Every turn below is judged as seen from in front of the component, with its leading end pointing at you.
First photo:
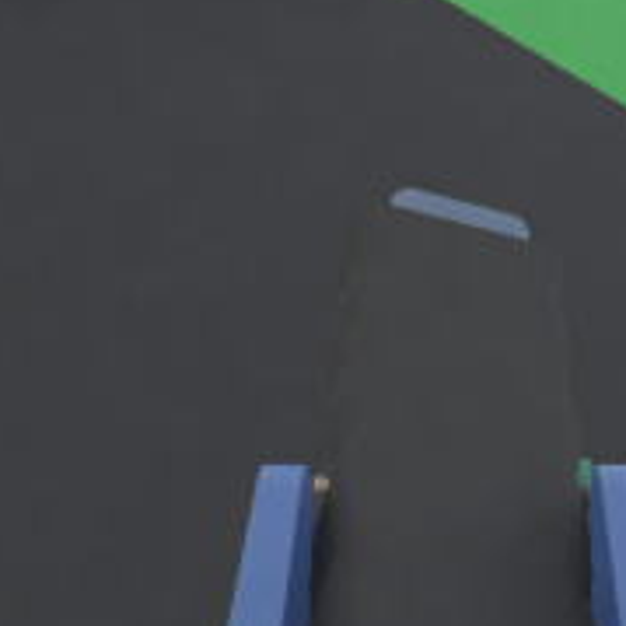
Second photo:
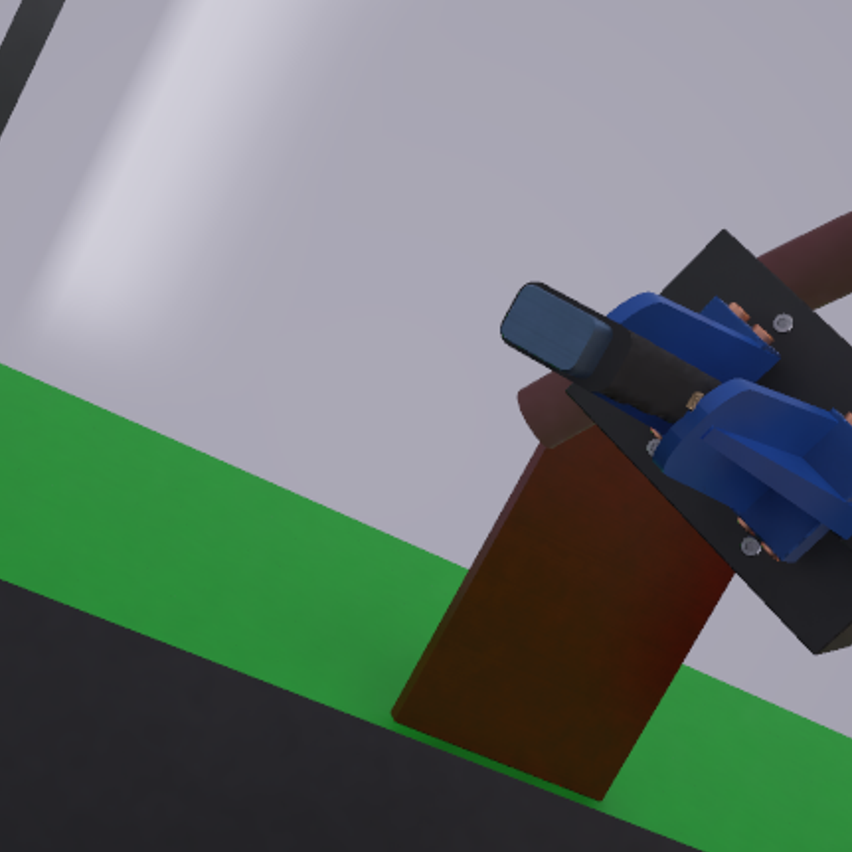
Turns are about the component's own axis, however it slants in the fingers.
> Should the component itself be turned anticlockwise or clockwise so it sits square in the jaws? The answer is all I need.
clockwise
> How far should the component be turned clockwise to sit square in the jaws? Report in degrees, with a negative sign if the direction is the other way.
16
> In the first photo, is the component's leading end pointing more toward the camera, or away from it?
away
